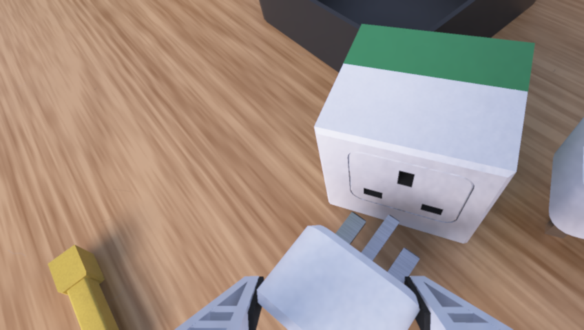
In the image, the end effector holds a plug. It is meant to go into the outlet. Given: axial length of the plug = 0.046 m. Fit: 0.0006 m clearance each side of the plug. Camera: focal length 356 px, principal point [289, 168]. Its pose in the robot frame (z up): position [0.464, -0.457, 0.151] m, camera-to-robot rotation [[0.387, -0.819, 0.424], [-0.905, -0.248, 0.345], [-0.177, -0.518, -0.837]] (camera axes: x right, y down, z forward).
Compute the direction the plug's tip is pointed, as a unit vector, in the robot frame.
[0.96, -0.29, 0.02]

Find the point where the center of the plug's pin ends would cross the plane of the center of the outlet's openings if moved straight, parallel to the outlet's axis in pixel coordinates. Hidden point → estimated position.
[400, 189]

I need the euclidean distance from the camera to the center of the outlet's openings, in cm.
13.4 cm

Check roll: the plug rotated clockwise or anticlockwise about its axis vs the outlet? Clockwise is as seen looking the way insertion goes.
Clockwise

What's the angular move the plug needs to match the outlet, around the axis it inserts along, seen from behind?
8 degrees counterclockwise

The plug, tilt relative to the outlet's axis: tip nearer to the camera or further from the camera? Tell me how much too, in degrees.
Nearer, 2°

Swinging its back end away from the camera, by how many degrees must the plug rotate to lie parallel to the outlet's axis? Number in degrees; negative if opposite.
-2

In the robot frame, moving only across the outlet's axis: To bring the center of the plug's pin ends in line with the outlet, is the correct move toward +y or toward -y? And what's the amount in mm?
-y, 1 mm

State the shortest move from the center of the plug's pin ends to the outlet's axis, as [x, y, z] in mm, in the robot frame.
[0.0, -1.1, 0.5]

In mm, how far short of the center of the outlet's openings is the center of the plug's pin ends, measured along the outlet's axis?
15 mm

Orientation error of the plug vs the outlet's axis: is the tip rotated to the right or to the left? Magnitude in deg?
Right, 17°

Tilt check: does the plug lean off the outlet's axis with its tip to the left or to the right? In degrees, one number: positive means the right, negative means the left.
17

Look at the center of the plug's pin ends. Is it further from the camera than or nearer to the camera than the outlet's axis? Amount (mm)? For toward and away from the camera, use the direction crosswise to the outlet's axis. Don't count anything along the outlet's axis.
Further, 1 mm

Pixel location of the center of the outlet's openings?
[403, 189]

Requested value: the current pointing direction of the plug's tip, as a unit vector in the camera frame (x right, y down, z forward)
[0.63, -0.72, 0.29]

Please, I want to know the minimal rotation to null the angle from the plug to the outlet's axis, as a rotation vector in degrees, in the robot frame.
[0, 1, 17]

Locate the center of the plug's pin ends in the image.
[388, 227]
